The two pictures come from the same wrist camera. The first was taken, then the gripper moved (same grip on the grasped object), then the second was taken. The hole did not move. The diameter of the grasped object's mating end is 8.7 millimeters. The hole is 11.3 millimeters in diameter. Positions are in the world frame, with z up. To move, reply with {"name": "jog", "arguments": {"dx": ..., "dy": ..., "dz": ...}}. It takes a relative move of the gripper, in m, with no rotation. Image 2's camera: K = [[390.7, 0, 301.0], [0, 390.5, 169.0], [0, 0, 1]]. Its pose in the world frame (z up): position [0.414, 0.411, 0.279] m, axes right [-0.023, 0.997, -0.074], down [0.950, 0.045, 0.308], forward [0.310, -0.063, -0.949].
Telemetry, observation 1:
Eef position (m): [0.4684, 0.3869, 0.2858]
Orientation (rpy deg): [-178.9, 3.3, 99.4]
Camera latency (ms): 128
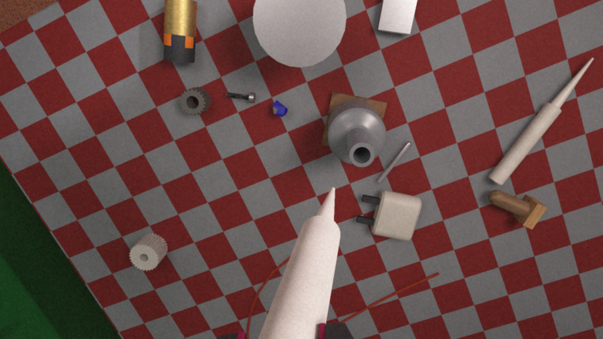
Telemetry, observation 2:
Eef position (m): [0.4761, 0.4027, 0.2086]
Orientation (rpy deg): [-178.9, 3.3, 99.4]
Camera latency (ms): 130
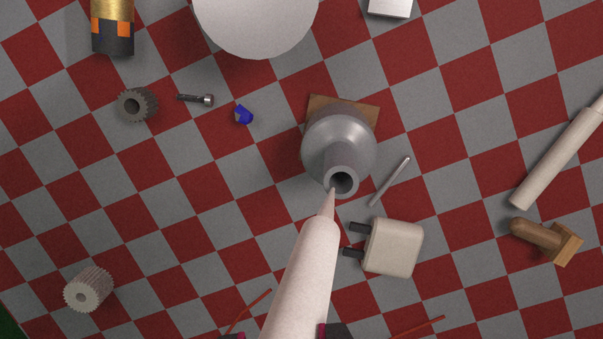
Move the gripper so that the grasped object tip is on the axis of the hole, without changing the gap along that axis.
{"name": "jog", "arguments": {"dx": -0.0025, "dy": 0.0036, "dz": 0.0000}}

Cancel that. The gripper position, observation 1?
[0.4684, 0.3869, 0.2858]
